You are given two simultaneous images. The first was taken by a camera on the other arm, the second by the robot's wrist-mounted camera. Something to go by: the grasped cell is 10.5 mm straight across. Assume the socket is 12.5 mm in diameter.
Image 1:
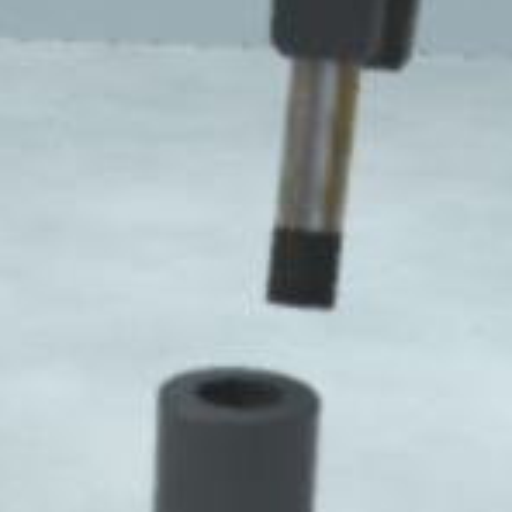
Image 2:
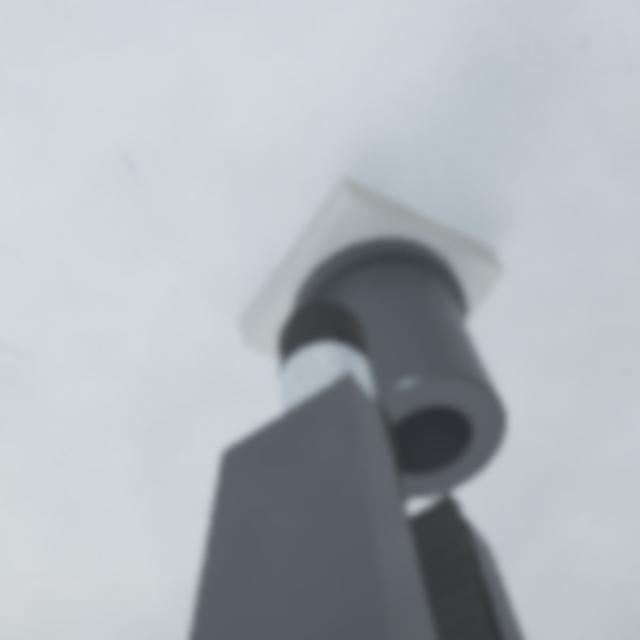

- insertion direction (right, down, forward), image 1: [-0.02, 0.95, 0.31]
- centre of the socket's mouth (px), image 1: [239, 393]
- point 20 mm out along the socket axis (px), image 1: [246, 252]
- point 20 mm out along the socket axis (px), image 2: [469, 543]
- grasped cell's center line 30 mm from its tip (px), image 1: [321, 104]
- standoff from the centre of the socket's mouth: 4.5 mm
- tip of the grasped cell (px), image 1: [299, 306]
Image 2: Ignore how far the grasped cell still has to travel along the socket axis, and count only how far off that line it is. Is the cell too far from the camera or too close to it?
Too close to the camera, by 26.6 mm.
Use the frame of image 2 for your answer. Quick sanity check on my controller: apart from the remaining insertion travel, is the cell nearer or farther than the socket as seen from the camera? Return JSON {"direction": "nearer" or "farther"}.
{"direction": "nearer"}
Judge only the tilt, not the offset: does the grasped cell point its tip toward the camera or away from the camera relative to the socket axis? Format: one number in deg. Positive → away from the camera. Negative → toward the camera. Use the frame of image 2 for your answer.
13
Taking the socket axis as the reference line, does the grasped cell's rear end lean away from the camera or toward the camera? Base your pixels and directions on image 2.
toward
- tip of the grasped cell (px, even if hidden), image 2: [321, 339]
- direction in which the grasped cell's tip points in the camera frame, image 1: [-0.10, 0.99, 0.09]
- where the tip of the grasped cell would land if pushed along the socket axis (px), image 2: [314, 317]
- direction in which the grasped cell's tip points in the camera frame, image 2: [-0.02, -0.24, 0.97]
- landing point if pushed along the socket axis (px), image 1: [298, 335]
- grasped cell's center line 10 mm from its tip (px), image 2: [325, 377]
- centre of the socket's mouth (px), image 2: [428, 441]
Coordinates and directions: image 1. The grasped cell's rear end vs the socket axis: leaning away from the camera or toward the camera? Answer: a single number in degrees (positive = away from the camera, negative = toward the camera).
13
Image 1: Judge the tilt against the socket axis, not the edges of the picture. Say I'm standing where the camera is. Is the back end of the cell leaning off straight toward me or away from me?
Away
